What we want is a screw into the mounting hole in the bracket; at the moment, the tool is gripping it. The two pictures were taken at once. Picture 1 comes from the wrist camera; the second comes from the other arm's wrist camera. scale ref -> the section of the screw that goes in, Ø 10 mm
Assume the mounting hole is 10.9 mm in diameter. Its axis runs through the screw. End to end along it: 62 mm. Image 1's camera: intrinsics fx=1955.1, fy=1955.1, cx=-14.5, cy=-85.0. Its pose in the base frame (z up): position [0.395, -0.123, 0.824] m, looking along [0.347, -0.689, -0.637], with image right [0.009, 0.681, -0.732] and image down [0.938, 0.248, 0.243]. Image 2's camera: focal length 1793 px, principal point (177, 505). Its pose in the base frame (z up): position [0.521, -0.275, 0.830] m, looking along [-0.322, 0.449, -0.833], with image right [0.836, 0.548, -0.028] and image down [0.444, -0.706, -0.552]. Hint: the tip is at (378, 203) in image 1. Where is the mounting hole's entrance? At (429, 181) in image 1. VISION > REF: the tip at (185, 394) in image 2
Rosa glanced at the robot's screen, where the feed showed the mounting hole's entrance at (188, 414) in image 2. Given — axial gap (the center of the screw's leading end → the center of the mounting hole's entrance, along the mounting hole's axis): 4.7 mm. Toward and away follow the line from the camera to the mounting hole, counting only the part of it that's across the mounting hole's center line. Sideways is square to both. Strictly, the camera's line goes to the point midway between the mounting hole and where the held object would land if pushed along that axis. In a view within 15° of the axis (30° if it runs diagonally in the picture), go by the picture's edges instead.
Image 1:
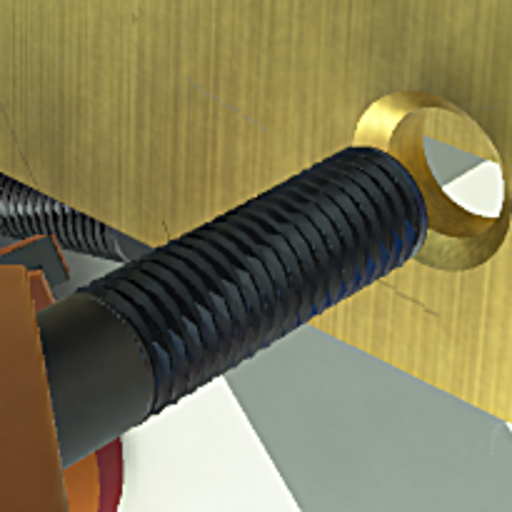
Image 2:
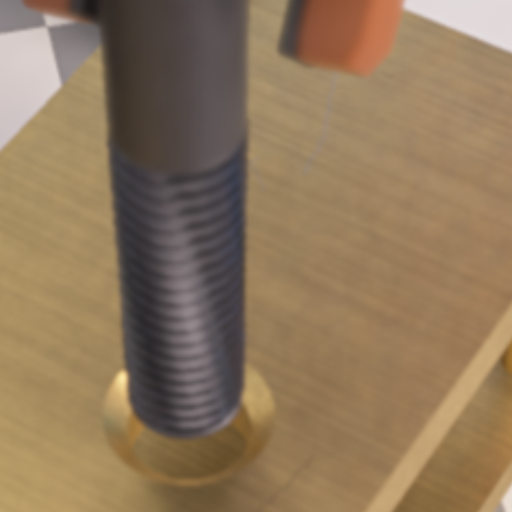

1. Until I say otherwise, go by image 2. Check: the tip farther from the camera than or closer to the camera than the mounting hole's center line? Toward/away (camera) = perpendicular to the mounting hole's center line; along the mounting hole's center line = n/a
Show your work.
Image 2: tip at (185, 394), mounting hole at (188, 414)
Image 1: tip at (378, 203), mounting hole at (429, 181)
Let g be the gap along the axis, d the offset away from image 2's camera, and s the offset to the right in image 2
s ≈ -0.2 mm
In image 2 it looks 1.6 mm out along the axis: 0.59 g + 0.8 d = 1.6
In image 1 it looks 4.2 mm out along the axis: 0.67 g - 0.74 d + 0.11 s = 4.2
Solving: g = 4.7 mm, d = -1.5 mm
Final answer: Closer
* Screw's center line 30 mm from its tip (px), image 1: (111, 354)
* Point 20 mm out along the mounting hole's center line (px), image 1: (266, 272)
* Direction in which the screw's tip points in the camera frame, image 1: [0.73, -0.25, 0.64]
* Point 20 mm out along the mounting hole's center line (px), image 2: (182, 258)
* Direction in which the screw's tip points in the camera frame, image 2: [0.02, 0.55, 0.83]
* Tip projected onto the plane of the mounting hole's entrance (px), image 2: (186, 428)
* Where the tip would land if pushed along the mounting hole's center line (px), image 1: (414, 183)
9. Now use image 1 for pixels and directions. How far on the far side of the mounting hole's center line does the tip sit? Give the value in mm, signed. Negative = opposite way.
1.4
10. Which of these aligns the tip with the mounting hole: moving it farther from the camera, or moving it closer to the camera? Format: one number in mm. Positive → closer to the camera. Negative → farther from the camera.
1.4
